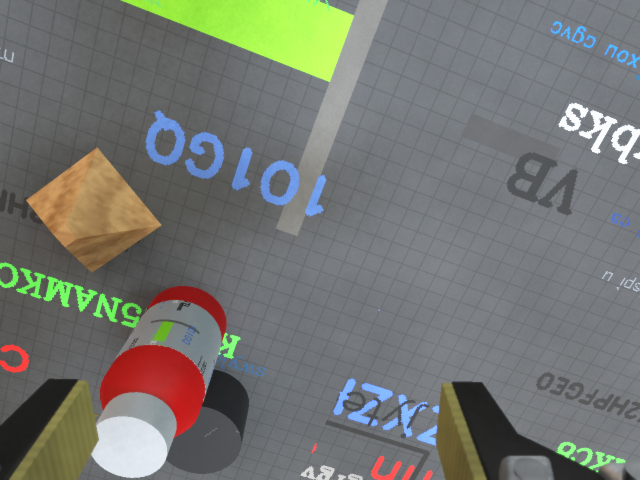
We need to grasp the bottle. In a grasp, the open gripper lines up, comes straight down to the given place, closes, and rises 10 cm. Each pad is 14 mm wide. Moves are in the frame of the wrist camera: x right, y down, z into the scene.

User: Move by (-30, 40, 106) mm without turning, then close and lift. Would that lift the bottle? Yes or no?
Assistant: No

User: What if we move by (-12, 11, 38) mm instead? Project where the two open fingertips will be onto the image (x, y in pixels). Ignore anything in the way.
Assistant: (109, 405) and (355, 406)

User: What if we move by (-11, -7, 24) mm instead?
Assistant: (92, 347) and (368, 349)
